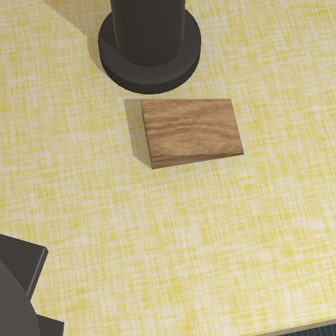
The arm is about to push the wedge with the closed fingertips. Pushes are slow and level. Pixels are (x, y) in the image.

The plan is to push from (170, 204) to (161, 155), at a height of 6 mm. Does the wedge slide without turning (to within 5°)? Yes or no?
No
